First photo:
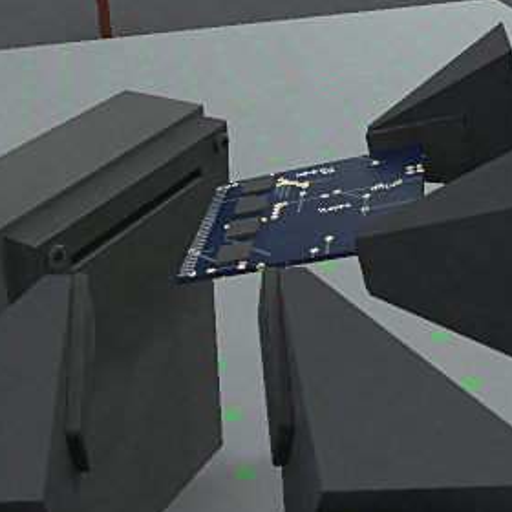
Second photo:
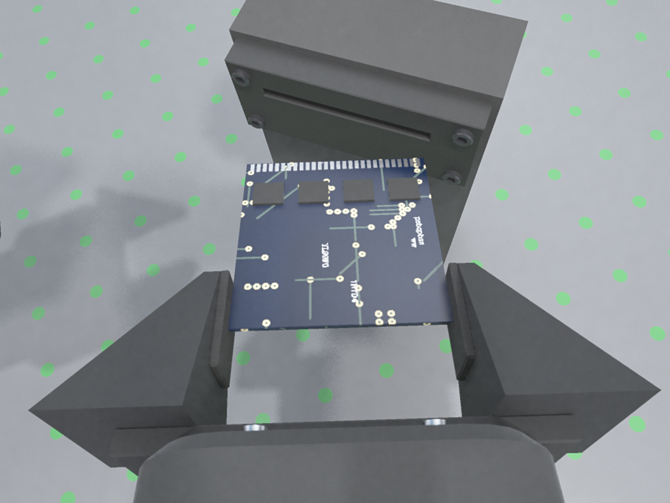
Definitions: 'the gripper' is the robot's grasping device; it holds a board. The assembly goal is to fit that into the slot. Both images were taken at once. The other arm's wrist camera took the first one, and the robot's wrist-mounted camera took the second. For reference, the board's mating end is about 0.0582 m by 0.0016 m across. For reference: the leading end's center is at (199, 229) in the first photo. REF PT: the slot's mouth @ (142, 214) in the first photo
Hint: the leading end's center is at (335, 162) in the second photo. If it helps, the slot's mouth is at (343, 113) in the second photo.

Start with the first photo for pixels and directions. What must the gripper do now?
Tilt the board's rear end 25.3 degrees down in the image and 10.7 degrees toward the camera, pivoting on its leading end. Shift the board 4 mm toward the camera. Then guide it straight in.
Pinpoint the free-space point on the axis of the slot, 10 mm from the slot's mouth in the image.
(170, 222)
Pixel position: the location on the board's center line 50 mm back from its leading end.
(380, 196)
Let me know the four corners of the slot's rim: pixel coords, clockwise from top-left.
(71, 257), (200, 167), (201, 177), (73, 268)
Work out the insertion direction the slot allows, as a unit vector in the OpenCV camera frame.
[-0.81, -0.25, 0.54]
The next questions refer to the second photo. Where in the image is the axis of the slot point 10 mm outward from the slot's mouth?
(332, 137)
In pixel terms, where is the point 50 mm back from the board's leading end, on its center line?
(339, 290)
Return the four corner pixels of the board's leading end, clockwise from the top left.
(249, 163), (421, 157), (420, 161), (250, 167)
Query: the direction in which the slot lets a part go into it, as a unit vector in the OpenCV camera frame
[0.36, -0.87, 0.33]
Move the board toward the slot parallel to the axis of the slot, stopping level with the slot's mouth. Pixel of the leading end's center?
(353, 120)
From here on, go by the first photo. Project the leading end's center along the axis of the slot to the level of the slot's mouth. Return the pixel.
(150, 215)
